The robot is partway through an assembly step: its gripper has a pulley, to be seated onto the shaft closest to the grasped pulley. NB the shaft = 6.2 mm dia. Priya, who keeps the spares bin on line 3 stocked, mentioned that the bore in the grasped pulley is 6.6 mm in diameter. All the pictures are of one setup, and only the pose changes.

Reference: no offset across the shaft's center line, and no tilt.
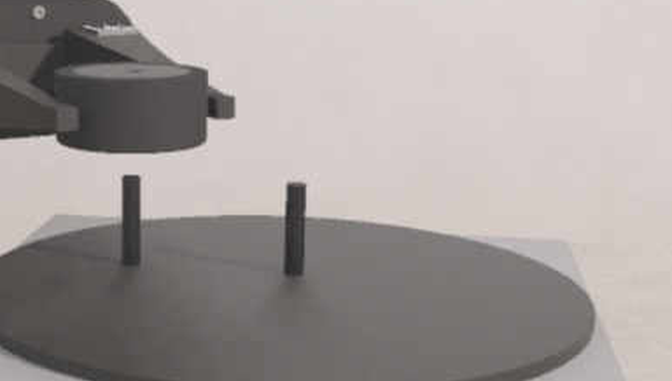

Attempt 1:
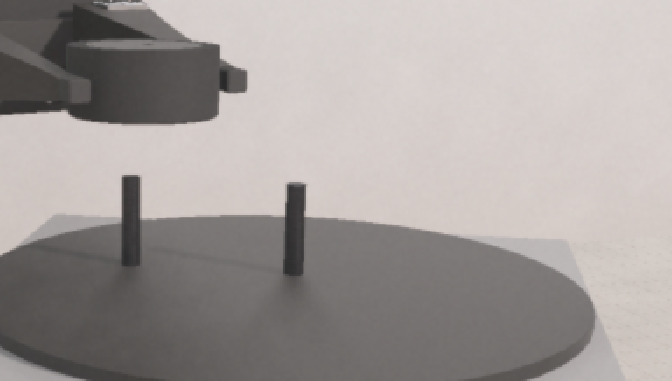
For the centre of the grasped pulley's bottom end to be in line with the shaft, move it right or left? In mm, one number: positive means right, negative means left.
-4
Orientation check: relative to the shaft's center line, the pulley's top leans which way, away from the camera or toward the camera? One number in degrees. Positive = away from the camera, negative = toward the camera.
2
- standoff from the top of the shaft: 19 mm

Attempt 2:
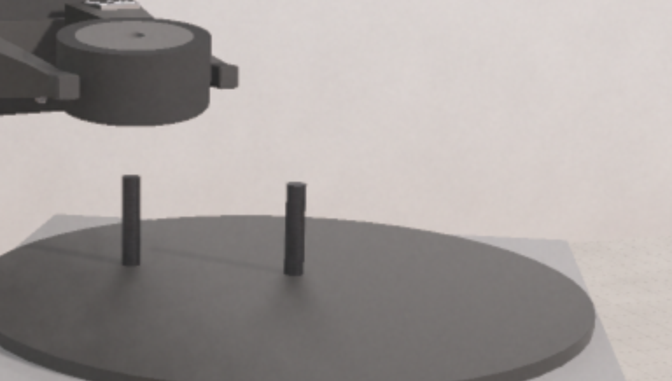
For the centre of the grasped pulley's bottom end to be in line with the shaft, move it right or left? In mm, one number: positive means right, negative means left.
-1
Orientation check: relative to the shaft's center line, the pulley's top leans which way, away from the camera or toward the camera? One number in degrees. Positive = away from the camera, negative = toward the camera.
-9
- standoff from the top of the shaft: 23 mm

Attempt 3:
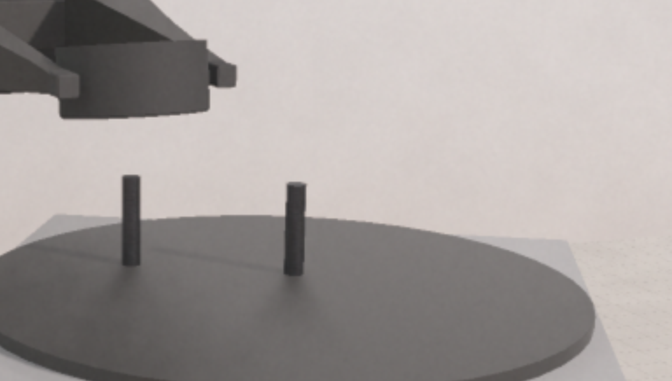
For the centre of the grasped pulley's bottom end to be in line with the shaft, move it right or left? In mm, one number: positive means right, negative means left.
-1
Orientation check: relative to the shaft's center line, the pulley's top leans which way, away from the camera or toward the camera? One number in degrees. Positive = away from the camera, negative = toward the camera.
6
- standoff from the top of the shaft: 20 mm

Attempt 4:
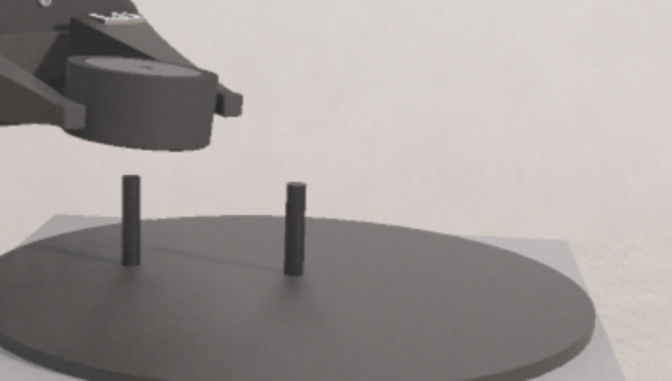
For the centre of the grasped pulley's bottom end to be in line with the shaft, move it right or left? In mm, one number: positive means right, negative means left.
-1
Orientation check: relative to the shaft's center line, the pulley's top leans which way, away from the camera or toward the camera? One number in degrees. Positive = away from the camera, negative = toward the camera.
0
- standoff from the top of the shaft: 13 mm

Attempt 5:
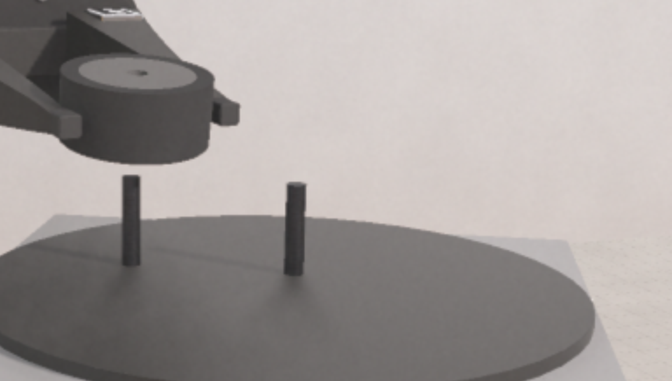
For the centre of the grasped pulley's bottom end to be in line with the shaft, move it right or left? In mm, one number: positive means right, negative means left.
-1
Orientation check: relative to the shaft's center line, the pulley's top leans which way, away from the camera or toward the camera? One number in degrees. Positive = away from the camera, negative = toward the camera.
-8
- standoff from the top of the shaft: 12 mm
